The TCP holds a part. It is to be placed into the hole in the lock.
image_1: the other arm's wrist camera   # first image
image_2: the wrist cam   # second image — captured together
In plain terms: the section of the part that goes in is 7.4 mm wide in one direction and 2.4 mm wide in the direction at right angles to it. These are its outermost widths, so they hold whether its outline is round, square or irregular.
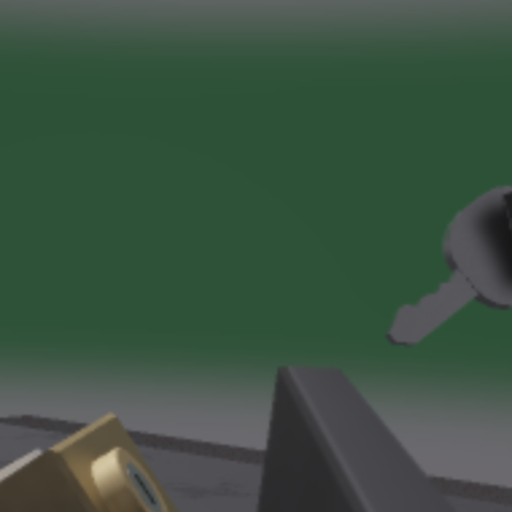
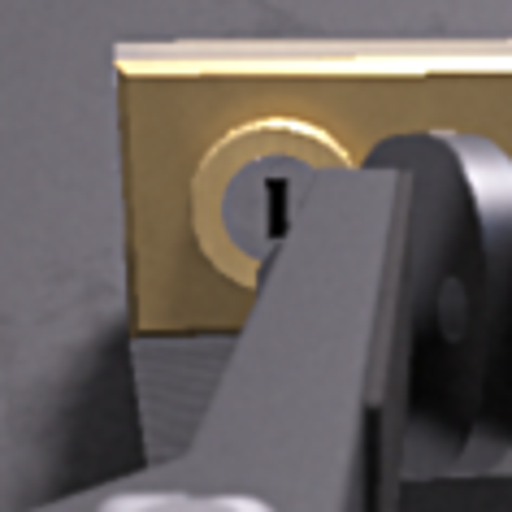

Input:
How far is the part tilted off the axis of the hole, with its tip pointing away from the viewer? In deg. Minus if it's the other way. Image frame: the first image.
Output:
-21
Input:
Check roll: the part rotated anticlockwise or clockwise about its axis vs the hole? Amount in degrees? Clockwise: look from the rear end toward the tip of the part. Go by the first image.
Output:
clockwise, 3 degrees
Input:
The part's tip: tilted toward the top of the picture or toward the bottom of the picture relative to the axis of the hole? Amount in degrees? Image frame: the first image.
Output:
down, 6 degrees
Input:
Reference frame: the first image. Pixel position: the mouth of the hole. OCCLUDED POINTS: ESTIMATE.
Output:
(144, 489)
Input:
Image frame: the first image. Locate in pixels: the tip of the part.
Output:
(390, 339)
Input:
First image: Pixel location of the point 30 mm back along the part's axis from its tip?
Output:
(503, 250)
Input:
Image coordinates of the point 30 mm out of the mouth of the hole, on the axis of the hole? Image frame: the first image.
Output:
(266, 413)
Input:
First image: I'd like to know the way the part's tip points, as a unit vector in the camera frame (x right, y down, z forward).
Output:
[-0.79, 0.60, -0.12]
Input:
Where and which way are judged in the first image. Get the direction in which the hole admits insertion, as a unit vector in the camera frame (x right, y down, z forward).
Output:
[-0.81, 0.53, 0.24]
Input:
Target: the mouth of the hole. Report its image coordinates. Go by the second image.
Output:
(277, 209)
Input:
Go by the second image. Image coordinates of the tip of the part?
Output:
(270, 283)
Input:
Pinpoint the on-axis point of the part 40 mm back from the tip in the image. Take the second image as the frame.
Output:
(494, 311)
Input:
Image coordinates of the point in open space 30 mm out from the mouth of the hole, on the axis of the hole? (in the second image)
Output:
(274, 238)
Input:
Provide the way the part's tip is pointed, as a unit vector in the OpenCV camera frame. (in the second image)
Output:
[-0.51, -0.05, 0.86]
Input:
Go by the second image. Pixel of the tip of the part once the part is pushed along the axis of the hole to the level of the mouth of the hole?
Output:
(277, 214)
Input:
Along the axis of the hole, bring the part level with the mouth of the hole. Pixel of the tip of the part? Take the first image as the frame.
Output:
(146, 491)
